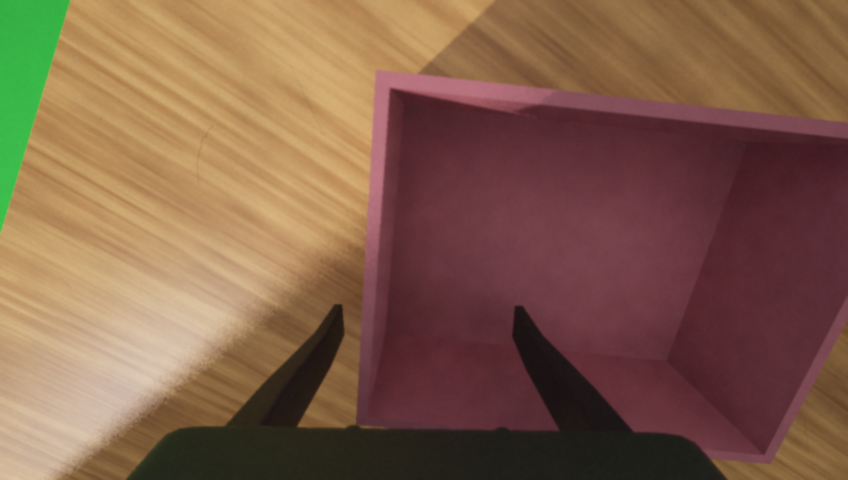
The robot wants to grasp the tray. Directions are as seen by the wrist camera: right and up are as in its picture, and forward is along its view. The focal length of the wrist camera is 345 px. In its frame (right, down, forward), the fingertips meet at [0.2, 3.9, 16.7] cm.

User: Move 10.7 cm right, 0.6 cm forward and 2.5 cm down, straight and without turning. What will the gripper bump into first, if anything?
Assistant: The tray

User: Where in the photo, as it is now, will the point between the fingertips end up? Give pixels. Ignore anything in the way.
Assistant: [642, 367]

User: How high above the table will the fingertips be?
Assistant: 1.2 cm
